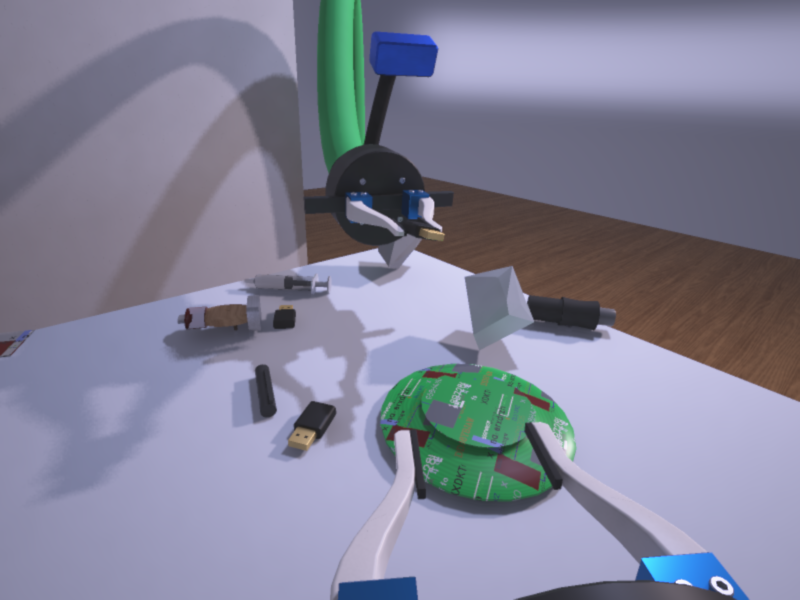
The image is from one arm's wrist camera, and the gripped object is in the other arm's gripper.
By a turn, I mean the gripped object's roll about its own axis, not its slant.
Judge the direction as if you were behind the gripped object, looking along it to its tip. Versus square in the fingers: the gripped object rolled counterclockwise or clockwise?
Counterclockwise
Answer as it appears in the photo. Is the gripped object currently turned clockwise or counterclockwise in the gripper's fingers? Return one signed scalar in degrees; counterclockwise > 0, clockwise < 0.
-12
